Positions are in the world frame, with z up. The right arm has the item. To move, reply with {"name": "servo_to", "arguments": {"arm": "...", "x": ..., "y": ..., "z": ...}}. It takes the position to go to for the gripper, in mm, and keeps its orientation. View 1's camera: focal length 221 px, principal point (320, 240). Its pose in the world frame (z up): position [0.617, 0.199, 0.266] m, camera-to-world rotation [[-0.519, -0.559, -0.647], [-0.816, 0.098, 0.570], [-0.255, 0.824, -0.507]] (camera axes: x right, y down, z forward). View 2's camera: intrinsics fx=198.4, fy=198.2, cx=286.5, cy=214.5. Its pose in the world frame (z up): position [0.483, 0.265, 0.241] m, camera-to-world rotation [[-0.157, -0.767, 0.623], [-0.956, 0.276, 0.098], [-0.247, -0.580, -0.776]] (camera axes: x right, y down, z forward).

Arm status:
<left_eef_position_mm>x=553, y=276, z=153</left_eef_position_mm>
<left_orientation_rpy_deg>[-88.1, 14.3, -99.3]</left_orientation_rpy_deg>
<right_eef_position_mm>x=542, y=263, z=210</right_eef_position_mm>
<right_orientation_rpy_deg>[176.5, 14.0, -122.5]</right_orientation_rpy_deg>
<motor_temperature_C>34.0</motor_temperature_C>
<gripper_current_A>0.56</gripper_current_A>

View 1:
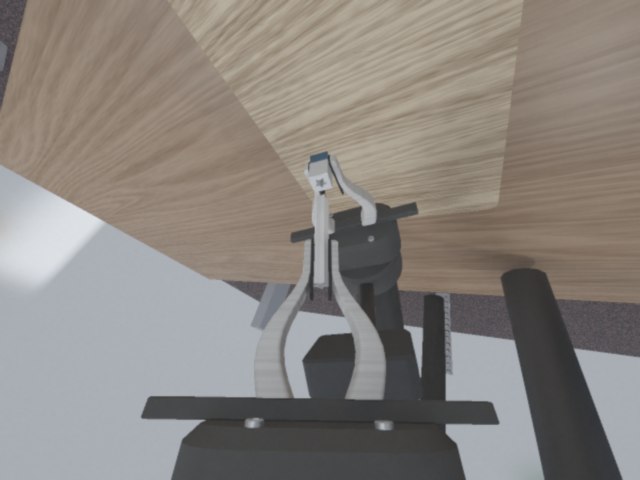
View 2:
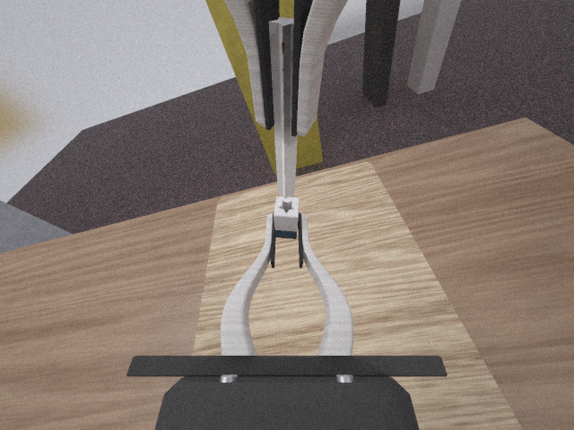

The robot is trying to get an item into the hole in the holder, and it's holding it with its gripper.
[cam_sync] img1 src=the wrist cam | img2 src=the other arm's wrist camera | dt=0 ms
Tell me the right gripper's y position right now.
263
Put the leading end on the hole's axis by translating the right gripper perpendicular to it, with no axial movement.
{"name": "servo_to", "arguments": {"arm": "right", "x": 543, "y": 263, "z": 210}}
